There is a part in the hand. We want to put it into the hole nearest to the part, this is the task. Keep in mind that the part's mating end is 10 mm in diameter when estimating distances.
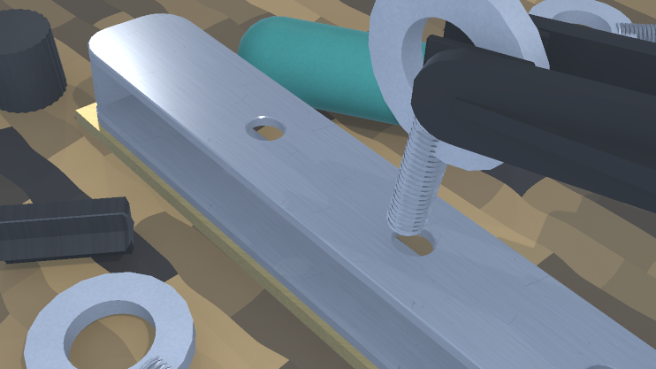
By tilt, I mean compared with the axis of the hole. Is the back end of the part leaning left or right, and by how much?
Right, 4°

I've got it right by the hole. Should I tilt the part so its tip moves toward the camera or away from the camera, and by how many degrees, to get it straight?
Tip toward the camera, 8°

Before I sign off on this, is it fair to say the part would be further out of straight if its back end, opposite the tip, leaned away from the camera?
No

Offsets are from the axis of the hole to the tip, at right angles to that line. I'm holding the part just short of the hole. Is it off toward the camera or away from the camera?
It's off toward the camera.

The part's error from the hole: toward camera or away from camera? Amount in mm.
Toward camera, 3.5 mm.

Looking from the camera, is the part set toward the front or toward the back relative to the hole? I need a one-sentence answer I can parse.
It is set toward the front.

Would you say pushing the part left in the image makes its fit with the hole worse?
Yes

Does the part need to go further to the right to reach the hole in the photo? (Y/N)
Y
